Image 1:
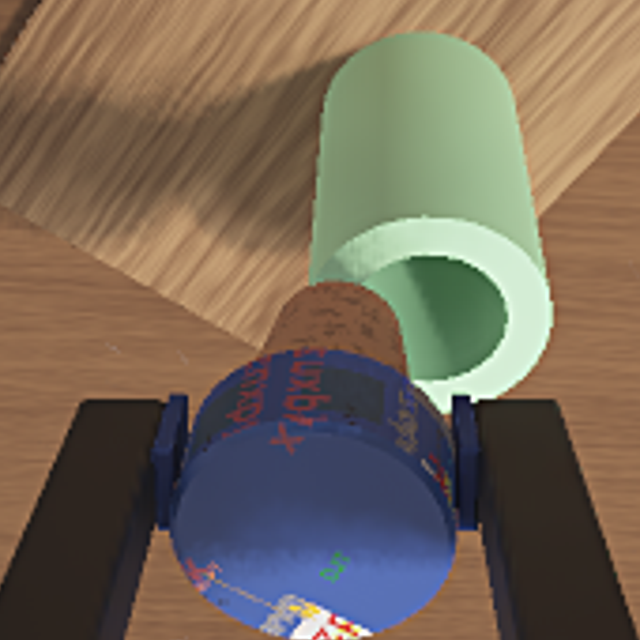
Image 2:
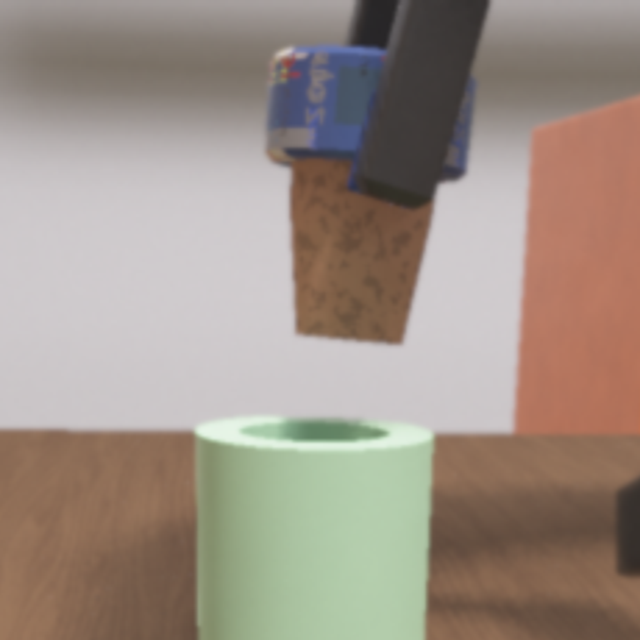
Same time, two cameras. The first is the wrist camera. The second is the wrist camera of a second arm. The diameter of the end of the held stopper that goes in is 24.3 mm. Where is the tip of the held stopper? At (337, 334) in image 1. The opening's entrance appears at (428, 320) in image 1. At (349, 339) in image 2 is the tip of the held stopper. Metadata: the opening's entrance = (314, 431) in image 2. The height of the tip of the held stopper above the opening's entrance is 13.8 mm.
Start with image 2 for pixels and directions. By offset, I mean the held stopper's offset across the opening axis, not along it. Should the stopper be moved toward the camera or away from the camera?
toward the camera
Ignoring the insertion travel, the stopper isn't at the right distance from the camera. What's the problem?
It's too far from the camera.
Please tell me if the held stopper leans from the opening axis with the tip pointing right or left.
left
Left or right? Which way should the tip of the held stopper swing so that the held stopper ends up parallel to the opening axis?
right
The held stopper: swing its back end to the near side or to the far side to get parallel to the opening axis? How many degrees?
near side, 3°
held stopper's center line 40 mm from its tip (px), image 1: (313, 522)
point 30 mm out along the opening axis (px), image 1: (434, 452)
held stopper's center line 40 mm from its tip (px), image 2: (372, 88)
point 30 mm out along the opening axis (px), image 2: (317, 239)
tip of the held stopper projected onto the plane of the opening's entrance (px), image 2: (347, 421)
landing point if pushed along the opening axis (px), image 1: (340, 279)
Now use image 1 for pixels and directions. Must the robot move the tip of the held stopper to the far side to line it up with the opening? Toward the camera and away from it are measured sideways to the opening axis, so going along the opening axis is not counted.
yes
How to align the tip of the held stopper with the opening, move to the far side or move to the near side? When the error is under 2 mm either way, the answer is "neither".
far side
